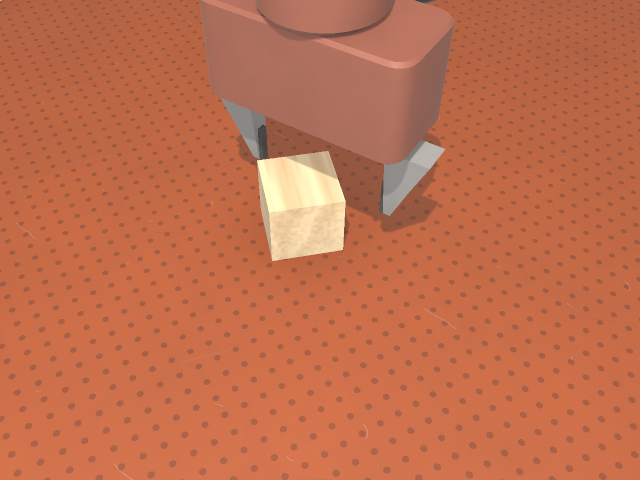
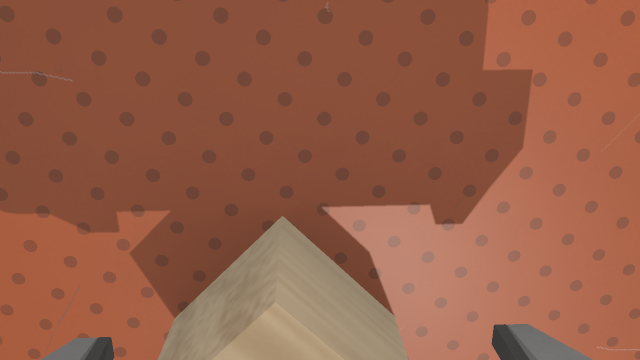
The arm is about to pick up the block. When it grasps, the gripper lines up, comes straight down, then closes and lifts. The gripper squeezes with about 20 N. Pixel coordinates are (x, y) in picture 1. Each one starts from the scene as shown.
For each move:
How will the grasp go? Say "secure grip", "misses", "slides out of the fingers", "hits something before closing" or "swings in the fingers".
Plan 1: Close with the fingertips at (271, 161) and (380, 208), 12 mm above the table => slides out of the fingers
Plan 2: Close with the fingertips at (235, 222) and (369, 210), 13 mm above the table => secure grip
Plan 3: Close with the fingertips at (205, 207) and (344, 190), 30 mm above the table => secure grip
